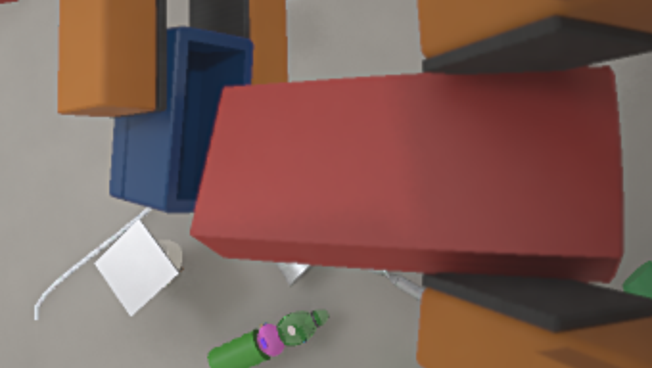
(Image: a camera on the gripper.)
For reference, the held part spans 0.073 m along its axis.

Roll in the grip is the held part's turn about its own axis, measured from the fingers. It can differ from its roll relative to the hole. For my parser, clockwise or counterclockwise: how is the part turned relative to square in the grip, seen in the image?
clockwise
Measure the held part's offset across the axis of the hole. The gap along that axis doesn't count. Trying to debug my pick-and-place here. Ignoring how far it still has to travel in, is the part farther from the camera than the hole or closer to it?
Closer
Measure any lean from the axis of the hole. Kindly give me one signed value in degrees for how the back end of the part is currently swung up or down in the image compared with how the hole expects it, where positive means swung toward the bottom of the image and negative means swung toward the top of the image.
-8°
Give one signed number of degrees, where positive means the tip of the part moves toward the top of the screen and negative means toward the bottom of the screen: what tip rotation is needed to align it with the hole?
8
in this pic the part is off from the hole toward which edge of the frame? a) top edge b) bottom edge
b
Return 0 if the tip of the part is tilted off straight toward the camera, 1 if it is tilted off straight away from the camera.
0
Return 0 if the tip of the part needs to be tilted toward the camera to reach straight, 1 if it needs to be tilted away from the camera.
1
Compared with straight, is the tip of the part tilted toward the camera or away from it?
The tip is tilted 18° toward the camera.
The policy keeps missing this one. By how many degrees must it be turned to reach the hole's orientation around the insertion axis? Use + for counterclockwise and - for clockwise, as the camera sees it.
24°
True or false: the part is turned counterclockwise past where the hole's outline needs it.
False
